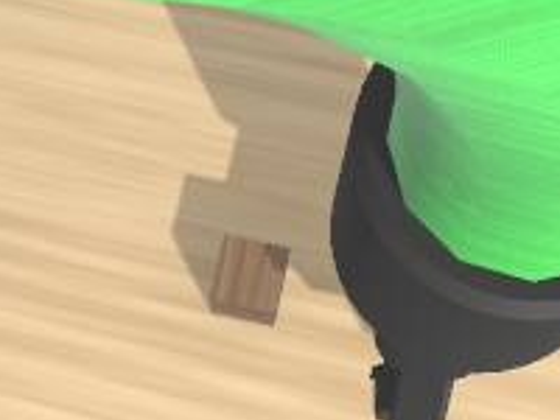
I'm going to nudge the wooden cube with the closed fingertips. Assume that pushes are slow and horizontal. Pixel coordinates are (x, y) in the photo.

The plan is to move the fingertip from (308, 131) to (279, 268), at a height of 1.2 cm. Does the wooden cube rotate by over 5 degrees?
Yes
